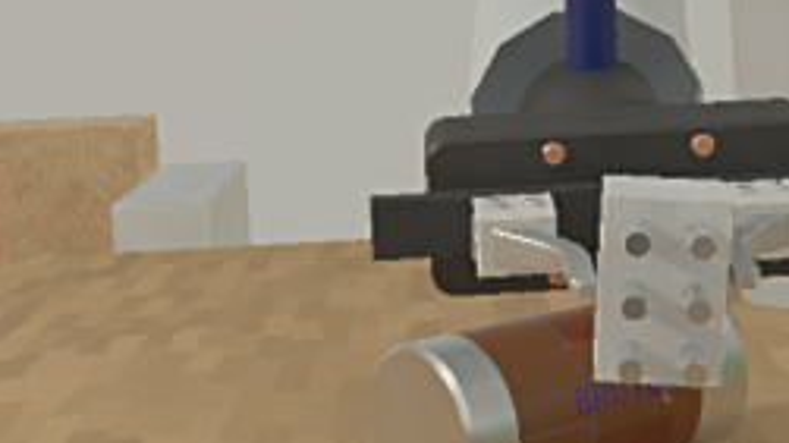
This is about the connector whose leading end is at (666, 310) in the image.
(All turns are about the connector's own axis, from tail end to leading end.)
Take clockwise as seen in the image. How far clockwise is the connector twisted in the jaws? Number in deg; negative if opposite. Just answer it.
+6
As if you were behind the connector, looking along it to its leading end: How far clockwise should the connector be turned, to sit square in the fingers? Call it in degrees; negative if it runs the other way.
+6
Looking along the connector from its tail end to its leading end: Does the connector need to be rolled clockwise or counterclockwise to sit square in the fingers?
Clockwise
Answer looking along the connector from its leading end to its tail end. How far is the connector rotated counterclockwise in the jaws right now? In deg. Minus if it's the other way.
-6
